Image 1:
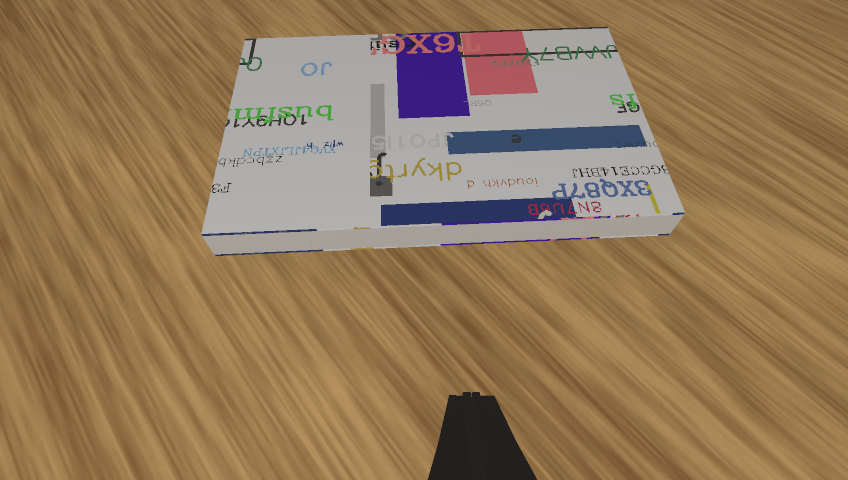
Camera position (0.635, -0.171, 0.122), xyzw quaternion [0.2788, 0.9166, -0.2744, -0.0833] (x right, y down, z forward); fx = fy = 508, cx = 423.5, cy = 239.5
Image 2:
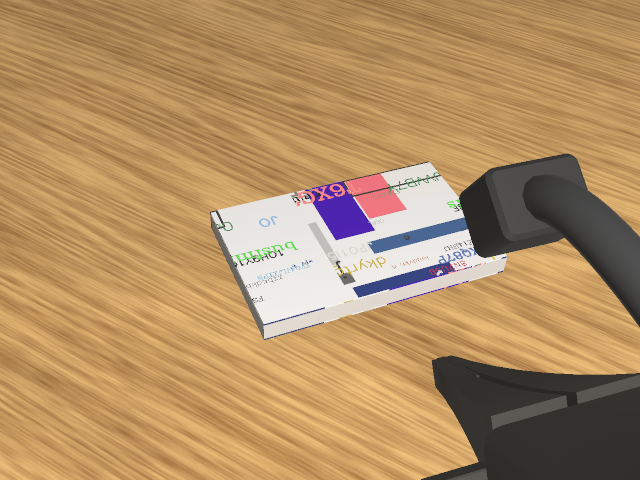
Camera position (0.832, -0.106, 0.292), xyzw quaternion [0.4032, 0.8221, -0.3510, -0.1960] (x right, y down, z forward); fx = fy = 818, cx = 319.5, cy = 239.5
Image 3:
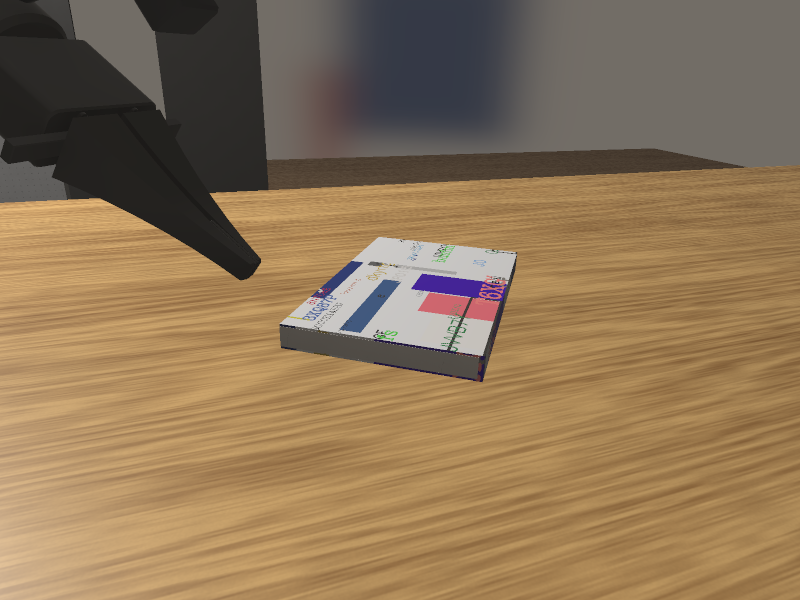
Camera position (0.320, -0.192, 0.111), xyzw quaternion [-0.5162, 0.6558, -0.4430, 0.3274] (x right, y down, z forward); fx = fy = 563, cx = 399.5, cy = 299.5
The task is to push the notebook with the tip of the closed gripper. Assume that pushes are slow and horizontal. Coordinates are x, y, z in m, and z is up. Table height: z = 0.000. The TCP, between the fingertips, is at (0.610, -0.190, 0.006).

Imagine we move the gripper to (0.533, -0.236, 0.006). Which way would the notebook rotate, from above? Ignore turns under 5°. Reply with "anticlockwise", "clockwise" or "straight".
anticlockwise
